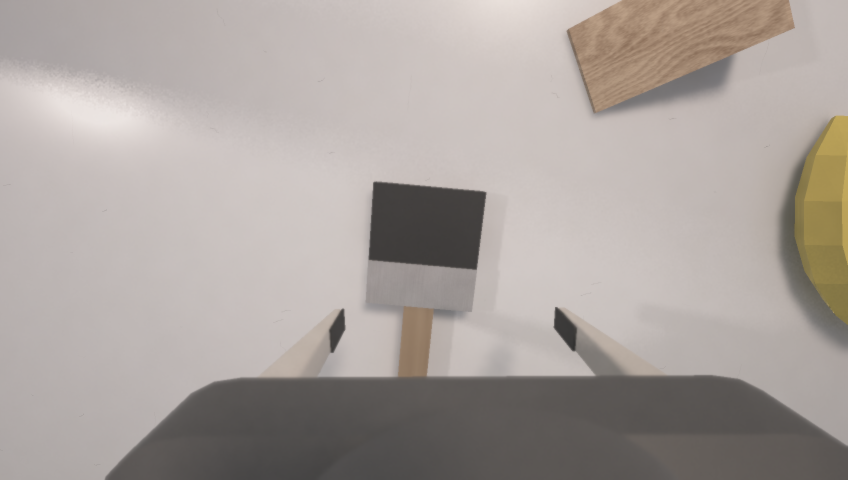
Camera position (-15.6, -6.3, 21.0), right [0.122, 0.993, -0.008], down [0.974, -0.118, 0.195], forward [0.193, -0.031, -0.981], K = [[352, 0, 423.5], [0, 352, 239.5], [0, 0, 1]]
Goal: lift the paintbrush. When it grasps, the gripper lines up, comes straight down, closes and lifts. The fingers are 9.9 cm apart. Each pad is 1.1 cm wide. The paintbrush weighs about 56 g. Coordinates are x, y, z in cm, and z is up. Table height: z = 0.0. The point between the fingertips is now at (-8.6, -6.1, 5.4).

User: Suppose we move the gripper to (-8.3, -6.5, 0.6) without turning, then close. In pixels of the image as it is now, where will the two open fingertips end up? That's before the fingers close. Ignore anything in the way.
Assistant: (357, 291) and (520, 290)

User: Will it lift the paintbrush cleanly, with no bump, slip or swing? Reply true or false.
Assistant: true

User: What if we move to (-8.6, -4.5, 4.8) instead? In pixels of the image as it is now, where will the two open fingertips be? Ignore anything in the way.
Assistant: (380, 310) and (583, 308)

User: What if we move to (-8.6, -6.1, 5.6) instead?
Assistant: (343, 321) and (556, 319)

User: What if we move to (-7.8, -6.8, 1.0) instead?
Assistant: (353, 303) and (517, 302)

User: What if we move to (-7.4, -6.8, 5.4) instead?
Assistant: (335, 344) and (541, 343)

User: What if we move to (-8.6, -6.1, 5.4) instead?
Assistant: (344, 319) and (554, 317)

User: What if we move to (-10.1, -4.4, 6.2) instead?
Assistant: (373, 291) and (598, 290)

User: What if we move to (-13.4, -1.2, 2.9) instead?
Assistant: (435, 202) and (629, 200)
